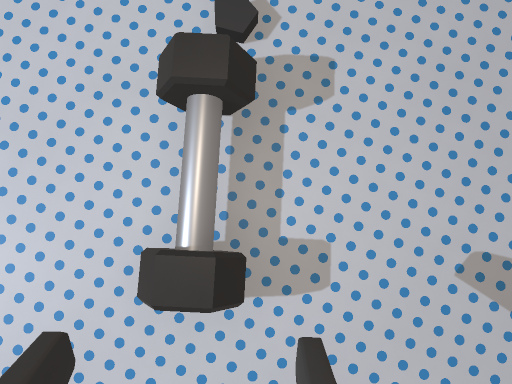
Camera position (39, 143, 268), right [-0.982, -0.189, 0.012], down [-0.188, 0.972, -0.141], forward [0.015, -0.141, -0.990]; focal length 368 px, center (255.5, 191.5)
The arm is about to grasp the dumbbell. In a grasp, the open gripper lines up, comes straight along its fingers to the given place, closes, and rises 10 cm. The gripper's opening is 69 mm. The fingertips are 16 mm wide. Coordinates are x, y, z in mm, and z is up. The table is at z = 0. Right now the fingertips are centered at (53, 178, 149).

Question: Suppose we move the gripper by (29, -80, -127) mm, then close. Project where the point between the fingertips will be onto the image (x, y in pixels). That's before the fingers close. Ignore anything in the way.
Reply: (201, 167)

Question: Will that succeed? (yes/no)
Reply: yes

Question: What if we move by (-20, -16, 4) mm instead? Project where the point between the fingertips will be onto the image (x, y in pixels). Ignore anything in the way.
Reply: (258, 310)

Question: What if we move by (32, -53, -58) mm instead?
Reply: (165, 189)

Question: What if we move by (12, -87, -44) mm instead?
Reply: (216, 123)

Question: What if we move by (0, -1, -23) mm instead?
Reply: (196, 330)
